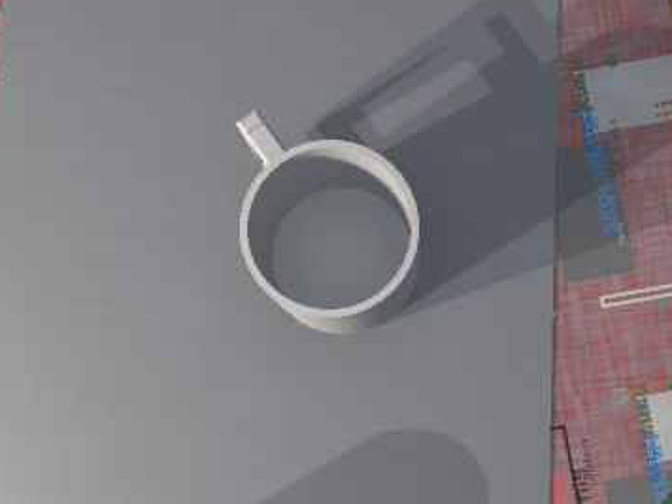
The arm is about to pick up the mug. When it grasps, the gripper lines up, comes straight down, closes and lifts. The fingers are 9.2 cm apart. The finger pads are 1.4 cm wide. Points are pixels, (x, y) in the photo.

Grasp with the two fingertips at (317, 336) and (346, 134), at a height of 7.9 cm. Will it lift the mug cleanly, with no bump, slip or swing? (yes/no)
yes
